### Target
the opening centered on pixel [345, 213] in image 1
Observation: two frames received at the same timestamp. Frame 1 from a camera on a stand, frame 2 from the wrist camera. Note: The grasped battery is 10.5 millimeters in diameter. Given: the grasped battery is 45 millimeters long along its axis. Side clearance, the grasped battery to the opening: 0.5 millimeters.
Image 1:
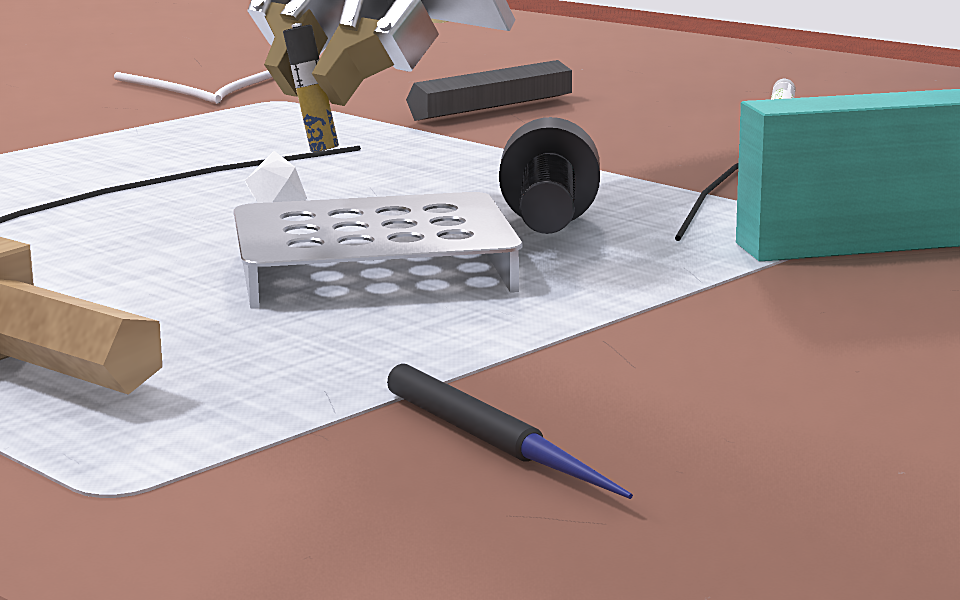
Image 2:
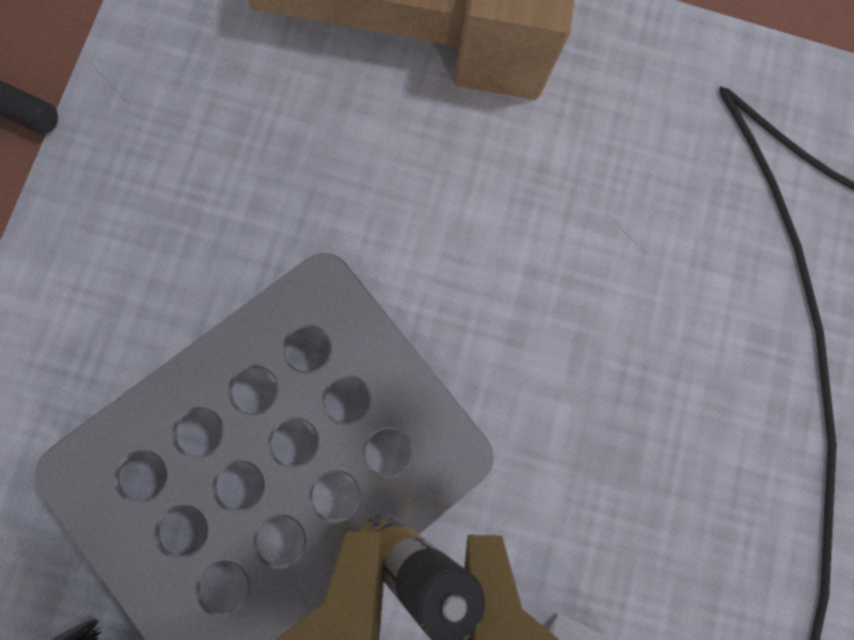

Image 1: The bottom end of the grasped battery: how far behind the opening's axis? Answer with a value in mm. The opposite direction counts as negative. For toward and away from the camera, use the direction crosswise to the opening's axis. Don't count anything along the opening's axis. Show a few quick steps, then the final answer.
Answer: Tip at (324, 149), opening at (345, 213)
Gap along the axis ≈ 20.6 mm
Pushed straight in, it lands at (327, 205)
Its miss has a component of 8.9 px away from the viewer
Scale that way ≈ 0.74 px/mm
Offset = 8.9 / 0.74 = 12.0 mm
Answer: 12.0
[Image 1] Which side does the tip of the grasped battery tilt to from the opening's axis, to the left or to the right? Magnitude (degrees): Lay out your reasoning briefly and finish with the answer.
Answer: Tip at (324, 149)
30 mm back along its center line: (306, 66)
If it were straight, that would be at (321, 65)
The difference has a component of 16.0 px to the left
At about 2.85 px/mm, that's 16.0 / 2.85 = 5.6 mm
Its tail end leans asin(5.6 / 30) = 11° that way, so its tip points to the right
Answer: 11 degrees right
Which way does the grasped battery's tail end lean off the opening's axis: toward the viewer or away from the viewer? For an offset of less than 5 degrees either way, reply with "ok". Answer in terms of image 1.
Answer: Away
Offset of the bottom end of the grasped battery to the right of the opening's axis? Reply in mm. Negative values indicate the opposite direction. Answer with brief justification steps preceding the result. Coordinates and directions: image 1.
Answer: Tip at (324, 149), opening at (345, 213)
Gap along the axis ≈ 20.6 mm
Pushed straight in, it lands at (327, 205)
Its miss has a component of 18.3 px to the left
Scale that way ≈ 2.81 px/mm
Offset = 18.3 / 2.81 = 6.5 mm
Answer: -6.5
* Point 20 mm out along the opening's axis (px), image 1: (343, 158)
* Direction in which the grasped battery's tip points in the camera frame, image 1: [0.21, 0.96, 0.17]
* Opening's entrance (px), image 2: (335, 496)
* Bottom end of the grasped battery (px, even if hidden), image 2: (382, 538)
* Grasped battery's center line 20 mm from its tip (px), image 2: (407, 563)
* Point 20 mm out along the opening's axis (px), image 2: (326, 508)
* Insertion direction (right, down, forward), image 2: [-0.06, 0.16, 0.98]
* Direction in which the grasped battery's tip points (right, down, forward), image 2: [-0.30, 0.13, 0.94]
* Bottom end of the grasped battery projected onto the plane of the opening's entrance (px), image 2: (383, 521)
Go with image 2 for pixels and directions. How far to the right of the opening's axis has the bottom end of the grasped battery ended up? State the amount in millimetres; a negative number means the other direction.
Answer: 12.1
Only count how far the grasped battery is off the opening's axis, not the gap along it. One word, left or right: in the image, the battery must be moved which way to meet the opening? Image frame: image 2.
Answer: left
